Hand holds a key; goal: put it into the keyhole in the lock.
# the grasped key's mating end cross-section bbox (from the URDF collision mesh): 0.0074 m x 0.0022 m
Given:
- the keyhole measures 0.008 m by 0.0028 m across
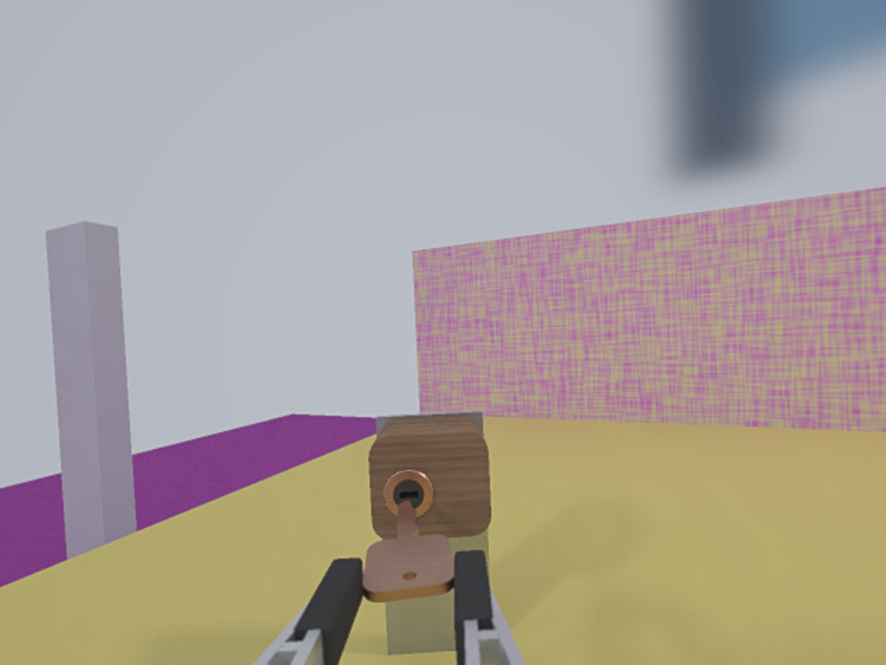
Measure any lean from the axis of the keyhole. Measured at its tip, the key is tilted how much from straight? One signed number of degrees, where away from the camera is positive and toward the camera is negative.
-3°
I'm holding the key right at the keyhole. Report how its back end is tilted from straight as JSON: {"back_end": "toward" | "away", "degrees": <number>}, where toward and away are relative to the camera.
{"back_end": "away", "degrees": 3}
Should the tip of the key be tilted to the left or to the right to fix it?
The tip should be tilted to the right.
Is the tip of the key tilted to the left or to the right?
The tip is tilted to the left.
